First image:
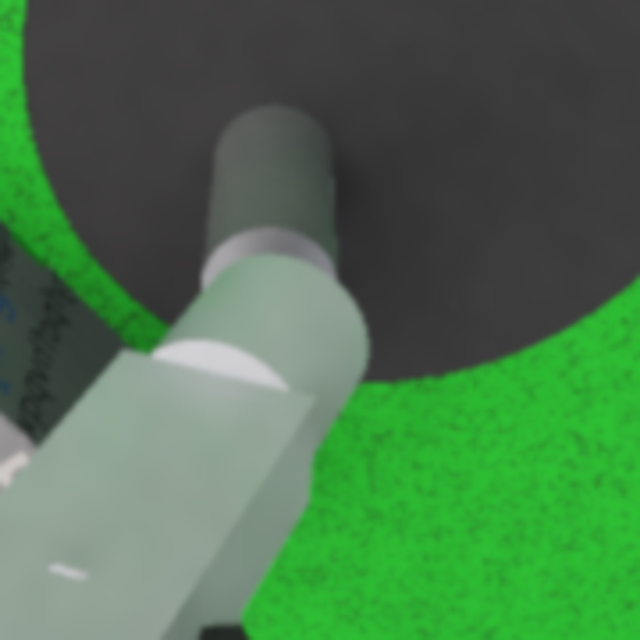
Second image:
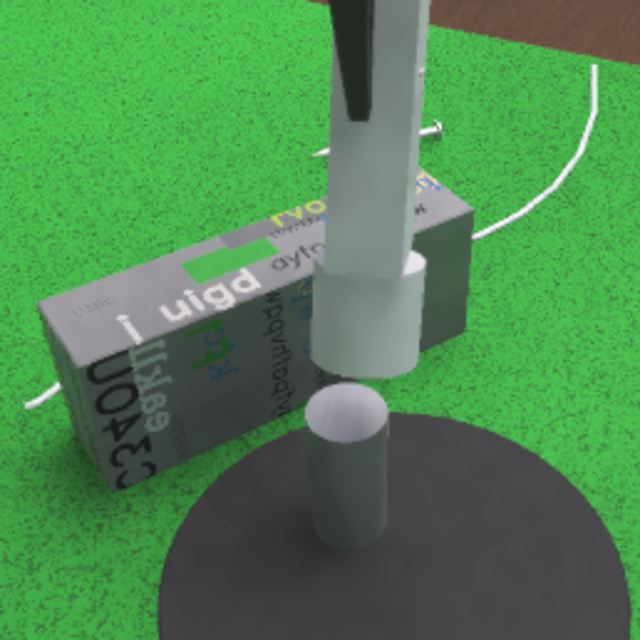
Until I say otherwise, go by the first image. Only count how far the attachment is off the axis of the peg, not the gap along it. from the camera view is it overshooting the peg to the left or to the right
to the right

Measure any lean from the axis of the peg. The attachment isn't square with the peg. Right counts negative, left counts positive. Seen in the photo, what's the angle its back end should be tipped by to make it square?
-20°

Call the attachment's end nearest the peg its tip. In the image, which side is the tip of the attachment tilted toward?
Right

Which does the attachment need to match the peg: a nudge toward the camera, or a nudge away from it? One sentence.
It needs a nudge away from the camera.

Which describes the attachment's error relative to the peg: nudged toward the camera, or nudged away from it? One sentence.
It's nudged toward the camera.
